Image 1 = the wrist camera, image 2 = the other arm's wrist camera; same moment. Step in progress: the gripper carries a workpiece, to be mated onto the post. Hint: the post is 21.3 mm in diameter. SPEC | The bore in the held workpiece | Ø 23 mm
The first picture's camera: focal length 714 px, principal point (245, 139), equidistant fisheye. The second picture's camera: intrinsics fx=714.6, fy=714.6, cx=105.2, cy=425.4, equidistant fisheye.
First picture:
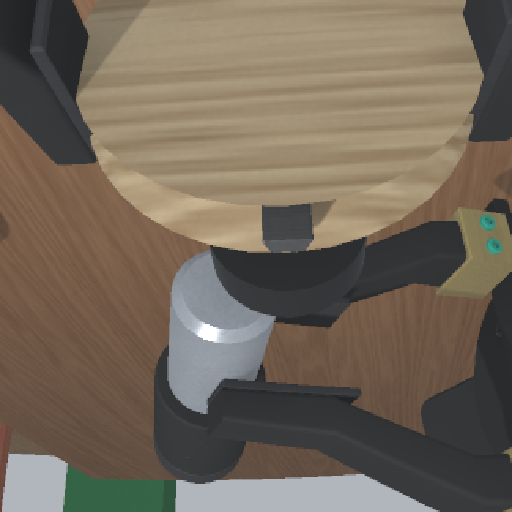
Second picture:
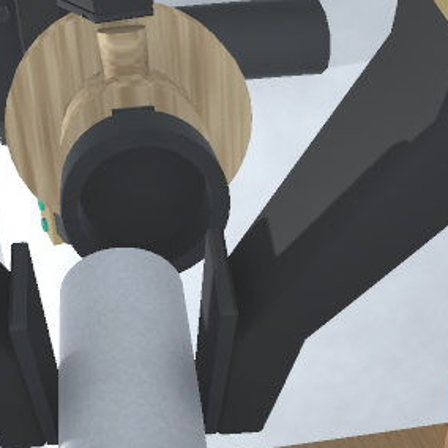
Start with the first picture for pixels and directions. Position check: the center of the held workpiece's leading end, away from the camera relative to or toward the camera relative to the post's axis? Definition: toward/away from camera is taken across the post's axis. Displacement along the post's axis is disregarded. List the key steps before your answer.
The first picture: leading end at (288, 249), post at (226, 289)
The second picture: leading end at (145, 209), post at (121, 287)
Let g be the gap along the axis, d the offset away from the first picture's camera, and s the offset to the right in the first picture
s ≈ 9.8 mm
In the first picture it looks 9.6 mm out along the axis: 0.5 g + 0.86 d - 0.06 s = 9.6
In the second picture it looks 13.1 mm out along the axis: 0.68 g + 0.18 d + 0.71 s = 13.1
Solving: g = 7.0 mm, d = 7.8 mm
So: away

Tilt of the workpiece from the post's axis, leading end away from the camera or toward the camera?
away

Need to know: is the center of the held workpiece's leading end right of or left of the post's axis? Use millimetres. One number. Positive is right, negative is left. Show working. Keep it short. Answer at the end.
Leading end at (288, 249), post at (226, 289)
Gap along the axis ≈ 6.9 mm
Pushed straight on, it lands at (283, 268)
Its miss has a component of 49.9 px right
Scale that way ≈ 5.1 px/mm
Offset = 49.9 / 5.1 = 9.8 mm
So: +9.8

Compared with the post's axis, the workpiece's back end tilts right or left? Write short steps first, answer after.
Leading end at (288, 249)
50 mm back along its center line: (277, 55)
If it were straight, that would be at (344, 52)
The difference has a component of 64.5 px left
At about 7.23 px/mm, that's 64.5 / 7.23 = 8.9 mm
Its back end leans asin(8.9 / 50) = 10° that way, so its leading end points right
So: left
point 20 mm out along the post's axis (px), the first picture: (237, 231)
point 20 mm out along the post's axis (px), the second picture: (116, 218)
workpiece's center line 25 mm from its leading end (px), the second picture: (135, 156)
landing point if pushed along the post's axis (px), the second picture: (149, 234)

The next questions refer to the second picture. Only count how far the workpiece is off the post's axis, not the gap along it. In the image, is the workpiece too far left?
No
